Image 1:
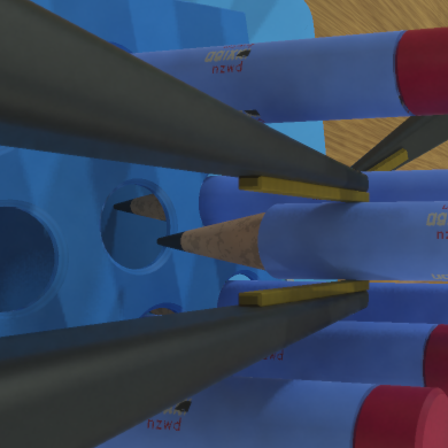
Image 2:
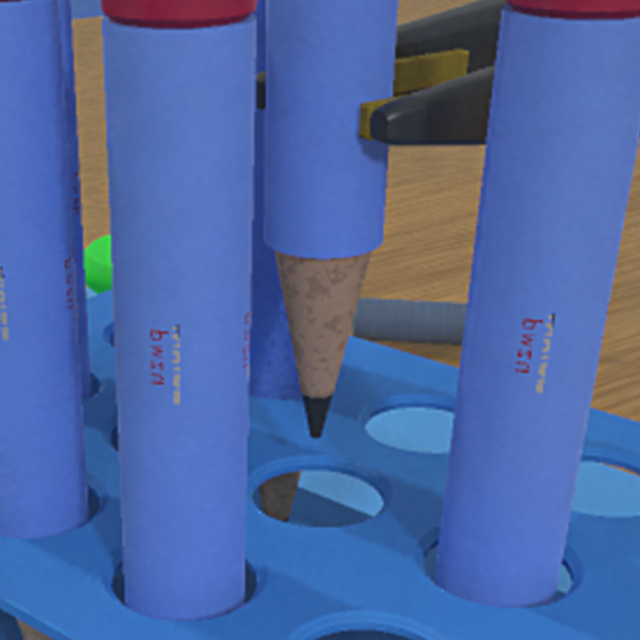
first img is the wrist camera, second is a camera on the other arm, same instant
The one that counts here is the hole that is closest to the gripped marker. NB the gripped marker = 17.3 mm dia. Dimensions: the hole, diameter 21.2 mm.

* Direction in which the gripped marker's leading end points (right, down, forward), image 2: [0.03, 0.85, 0.52]
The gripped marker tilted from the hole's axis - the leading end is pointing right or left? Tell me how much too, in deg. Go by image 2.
1° right
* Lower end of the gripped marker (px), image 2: [315, 436]
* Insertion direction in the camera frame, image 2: [0.01, 0.86, 0.51]
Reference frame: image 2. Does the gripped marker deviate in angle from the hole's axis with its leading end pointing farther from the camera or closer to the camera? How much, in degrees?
1° farther
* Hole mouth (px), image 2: [317, 489]
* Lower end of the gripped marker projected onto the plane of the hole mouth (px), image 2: [313, 476]
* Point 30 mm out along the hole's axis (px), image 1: [246, 226]
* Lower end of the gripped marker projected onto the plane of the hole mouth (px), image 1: [134, 241]
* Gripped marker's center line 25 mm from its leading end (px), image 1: [251, 241]
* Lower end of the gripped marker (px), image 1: [159, 241]
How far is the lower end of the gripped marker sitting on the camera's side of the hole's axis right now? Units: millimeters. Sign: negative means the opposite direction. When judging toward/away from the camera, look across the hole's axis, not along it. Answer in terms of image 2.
-4.2
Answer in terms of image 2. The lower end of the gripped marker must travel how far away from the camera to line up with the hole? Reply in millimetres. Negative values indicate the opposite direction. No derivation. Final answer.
-4.2
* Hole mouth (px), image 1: [141, 226]
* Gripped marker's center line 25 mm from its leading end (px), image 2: [321, 288]
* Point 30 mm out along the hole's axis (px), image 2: [327, 313]
